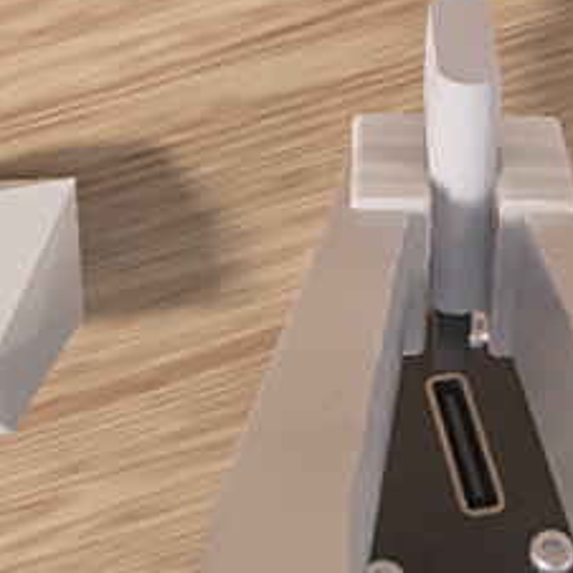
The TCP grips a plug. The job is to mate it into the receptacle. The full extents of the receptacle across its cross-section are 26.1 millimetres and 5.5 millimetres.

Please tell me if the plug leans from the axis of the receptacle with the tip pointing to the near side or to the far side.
Near side
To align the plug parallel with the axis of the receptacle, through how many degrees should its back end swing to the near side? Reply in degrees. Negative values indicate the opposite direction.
6
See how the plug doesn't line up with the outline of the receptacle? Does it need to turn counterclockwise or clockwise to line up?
counterclockwise
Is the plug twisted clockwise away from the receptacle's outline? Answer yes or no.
Yes
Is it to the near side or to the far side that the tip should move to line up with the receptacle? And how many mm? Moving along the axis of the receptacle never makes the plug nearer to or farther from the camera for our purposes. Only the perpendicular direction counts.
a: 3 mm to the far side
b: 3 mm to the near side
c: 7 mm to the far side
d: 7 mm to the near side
a
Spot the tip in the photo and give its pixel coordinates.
(447, 310)
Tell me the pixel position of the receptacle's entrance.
(463, 440)
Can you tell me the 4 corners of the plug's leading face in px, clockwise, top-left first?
(428, 256), (457, 257), (469, 372), (435, 371)
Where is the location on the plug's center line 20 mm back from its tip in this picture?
(453, 205)
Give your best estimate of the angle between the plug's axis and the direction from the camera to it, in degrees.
48°
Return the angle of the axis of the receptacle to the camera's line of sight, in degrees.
37°
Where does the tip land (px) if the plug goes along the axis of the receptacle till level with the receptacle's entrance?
(442, 453)
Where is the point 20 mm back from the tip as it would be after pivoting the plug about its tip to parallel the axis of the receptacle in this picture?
(451, 215)
